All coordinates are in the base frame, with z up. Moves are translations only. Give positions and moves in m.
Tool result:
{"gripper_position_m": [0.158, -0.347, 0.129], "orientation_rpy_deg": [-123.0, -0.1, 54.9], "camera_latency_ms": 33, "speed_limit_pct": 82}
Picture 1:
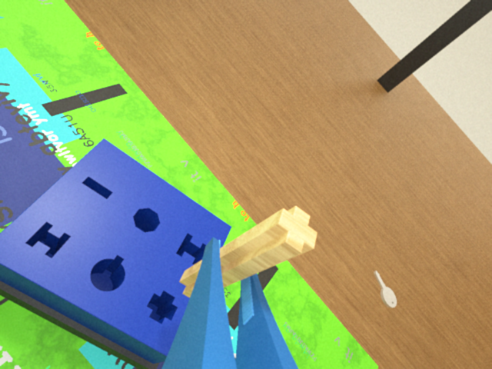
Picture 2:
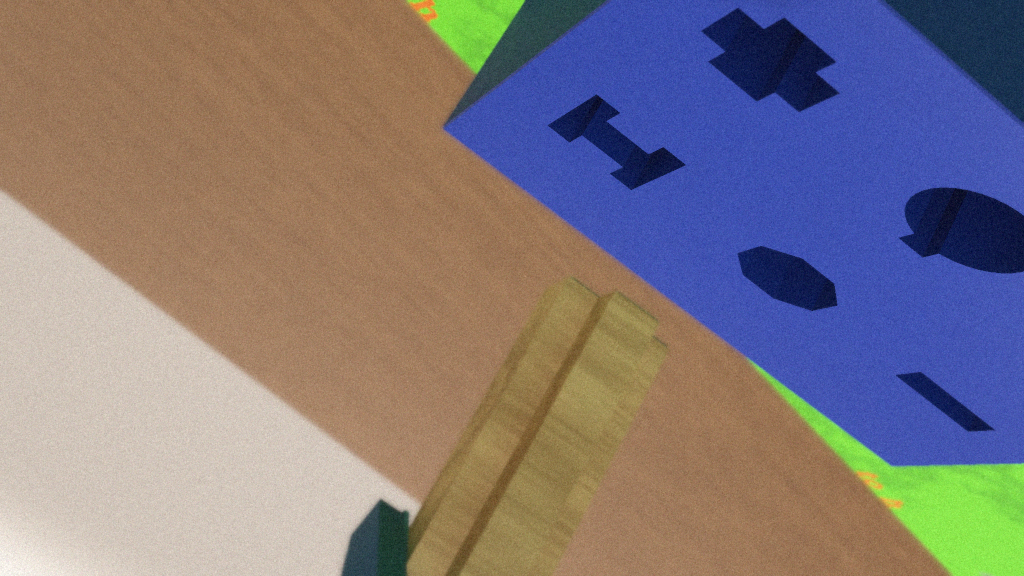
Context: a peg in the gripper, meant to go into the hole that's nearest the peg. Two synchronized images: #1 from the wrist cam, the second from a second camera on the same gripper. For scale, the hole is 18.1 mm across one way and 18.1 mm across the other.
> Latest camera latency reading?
33 ms

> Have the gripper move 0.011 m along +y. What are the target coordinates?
[0.158, -0.336, 0.129]

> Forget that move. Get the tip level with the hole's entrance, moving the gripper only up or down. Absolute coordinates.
[0.158, -0.347, 0.088]
